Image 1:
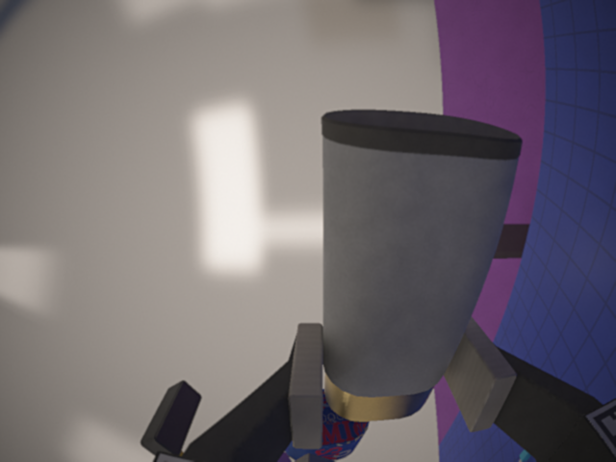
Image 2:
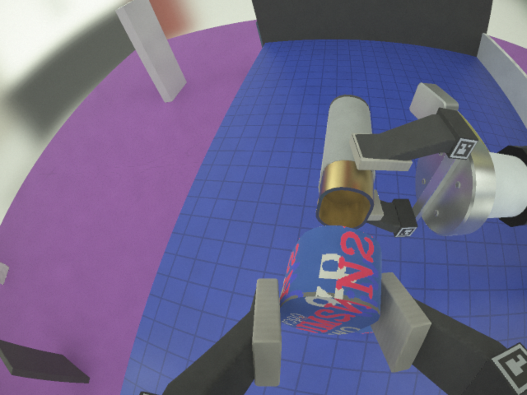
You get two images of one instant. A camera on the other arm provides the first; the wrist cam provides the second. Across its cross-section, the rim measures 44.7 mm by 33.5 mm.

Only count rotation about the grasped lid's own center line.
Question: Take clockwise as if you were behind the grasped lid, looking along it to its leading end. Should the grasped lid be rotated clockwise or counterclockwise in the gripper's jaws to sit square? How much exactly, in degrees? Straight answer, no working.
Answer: 12° counterclockwise
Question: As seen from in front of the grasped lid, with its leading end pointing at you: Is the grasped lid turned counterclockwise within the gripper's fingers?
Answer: yes
